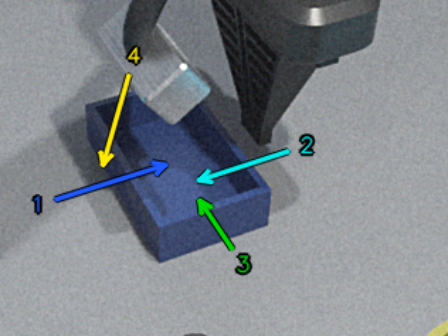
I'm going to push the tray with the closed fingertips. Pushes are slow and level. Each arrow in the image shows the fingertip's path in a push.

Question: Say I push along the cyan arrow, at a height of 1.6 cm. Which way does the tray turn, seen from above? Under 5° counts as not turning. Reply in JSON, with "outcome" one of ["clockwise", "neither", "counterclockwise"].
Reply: {"outcome": "clockwise"}
